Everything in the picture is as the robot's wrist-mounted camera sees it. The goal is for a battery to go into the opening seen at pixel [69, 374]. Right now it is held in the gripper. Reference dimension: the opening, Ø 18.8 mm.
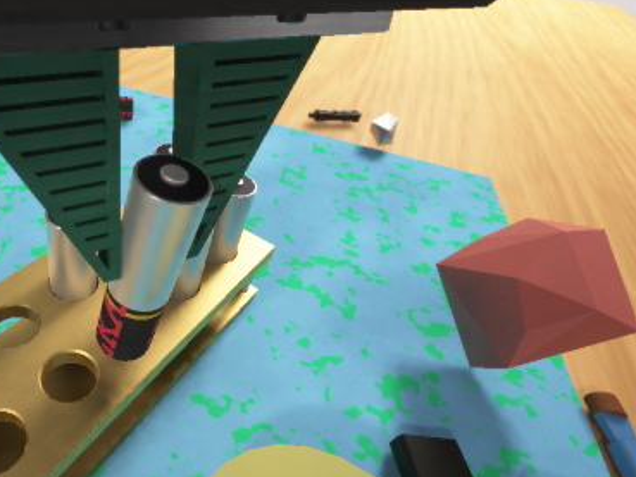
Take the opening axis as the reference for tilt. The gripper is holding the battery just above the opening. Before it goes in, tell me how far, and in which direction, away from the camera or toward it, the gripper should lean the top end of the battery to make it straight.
3 degrees, away from the camera
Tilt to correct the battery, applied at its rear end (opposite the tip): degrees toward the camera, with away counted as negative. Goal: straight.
-3°
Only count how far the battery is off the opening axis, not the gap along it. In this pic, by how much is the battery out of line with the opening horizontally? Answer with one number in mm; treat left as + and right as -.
-17.3 mm
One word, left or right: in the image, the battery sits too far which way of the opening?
right
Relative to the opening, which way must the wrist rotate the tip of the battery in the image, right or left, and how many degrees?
Right, 6 degrees
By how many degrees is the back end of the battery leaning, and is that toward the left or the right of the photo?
6°, toward the right.
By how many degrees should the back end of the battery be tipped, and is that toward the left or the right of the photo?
6°, toward the left.
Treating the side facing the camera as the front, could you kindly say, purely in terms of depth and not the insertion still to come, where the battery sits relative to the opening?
Behind it
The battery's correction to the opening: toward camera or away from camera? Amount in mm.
Toward camera, 7.0 mm.
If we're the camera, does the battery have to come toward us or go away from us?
toward us
